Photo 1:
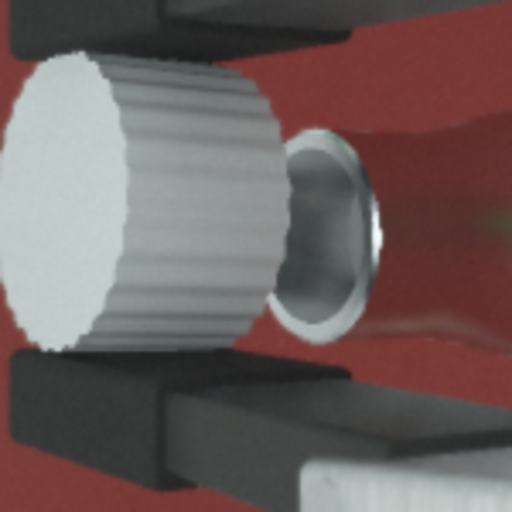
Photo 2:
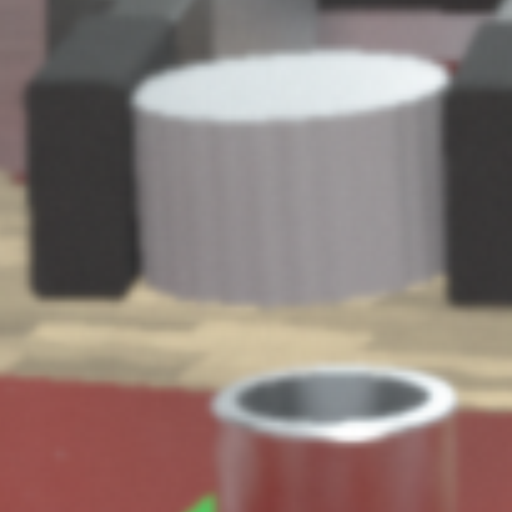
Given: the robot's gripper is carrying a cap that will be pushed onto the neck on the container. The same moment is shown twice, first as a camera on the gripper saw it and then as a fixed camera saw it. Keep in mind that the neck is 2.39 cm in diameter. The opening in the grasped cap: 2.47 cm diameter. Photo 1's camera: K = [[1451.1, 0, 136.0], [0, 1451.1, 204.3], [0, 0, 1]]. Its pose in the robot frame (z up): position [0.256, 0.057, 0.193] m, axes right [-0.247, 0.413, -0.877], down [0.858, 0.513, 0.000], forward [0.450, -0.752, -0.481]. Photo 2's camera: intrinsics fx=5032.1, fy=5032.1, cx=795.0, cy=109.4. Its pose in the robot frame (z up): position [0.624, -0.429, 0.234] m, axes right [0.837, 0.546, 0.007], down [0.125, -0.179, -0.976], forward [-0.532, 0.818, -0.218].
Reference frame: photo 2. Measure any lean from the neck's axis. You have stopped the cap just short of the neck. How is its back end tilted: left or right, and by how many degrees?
Left, 3°
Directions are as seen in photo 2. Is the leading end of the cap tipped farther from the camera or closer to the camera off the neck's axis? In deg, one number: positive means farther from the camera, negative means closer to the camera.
-1
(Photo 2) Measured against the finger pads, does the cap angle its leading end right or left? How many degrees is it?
Right, 3 degrees
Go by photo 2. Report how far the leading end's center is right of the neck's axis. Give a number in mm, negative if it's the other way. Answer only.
-3.0
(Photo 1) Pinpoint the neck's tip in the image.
(309, 235)
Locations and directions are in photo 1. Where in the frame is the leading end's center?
(208, 208)
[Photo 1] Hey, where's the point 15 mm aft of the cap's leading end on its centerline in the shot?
(83, 201)
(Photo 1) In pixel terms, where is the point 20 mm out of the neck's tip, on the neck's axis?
(153, 237)
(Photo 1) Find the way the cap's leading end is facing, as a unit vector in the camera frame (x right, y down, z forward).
[0.87, 0.05, 0.48]
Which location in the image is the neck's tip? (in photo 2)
(334, 398)
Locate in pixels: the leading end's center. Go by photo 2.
(301, 267)
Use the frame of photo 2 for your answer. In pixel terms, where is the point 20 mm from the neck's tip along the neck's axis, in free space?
(332, 199)
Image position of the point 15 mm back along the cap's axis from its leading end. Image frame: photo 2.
(291, 117)
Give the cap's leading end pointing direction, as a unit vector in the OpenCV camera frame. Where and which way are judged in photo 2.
[0.04, 0.98, 0.21]
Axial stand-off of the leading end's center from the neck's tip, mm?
13.2 mm
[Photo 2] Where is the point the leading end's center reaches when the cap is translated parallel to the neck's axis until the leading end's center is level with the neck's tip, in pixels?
(303, 397)
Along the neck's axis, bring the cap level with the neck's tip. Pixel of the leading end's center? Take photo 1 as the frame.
(309, 208)
